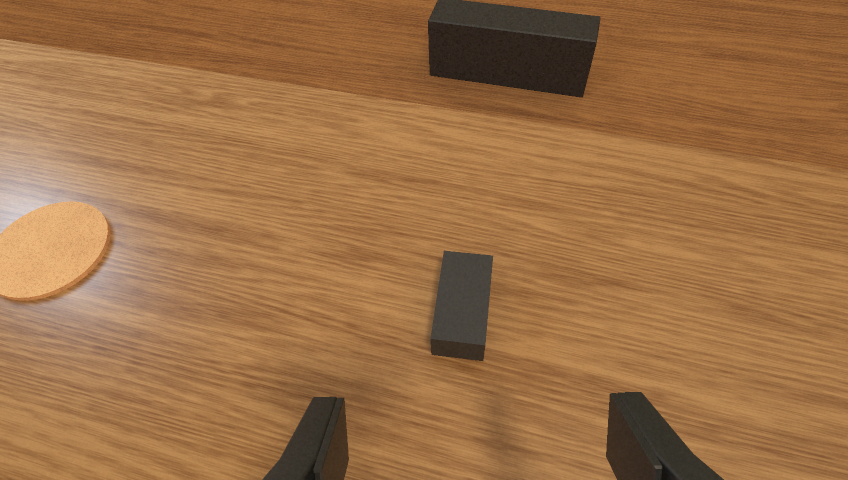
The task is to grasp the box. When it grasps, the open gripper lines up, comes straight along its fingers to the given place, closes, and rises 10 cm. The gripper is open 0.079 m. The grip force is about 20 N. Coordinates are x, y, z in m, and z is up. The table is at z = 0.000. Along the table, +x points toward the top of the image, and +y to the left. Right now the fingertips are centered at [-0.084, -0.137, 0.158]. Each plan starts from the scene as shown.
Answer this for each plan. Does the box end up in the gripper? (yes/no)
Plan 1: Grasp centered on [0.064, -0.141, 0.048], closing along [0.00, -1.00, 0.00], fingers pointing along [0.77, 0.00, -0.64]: no
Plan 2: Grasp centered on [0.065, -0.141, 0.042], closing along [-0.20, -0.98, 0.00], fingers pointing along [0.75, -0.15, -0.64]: no
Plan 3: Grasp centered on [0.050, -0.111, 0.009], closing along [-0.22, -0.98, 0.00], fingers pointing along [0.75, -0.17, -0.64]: no
